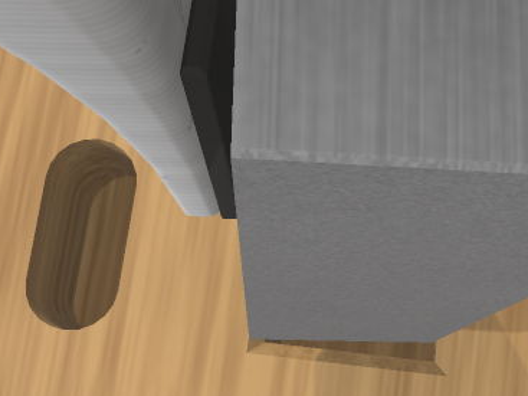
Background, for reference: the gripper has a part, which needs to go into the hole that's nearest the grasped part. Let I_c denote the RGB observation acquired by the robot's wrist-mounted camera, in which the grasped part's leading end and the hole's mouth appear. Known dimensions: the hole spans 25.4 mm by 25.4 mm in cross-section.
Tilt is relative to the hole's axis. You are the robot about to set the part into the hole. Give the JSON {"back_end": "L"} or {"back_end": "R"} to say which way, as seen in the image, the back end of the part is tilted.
{"back_end": "R"}
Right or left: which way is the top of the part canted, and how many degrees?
Right, 8 degrees
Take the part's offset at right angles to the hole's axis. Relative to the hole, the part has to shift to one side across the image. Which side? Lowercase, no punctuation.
right
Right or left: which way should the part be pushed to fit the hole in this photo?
It should be pushed to the right.
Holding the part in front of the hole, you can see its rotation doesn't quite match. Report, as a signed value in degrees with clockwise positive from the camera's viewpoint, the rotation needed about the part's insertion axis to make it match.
+6 degrees
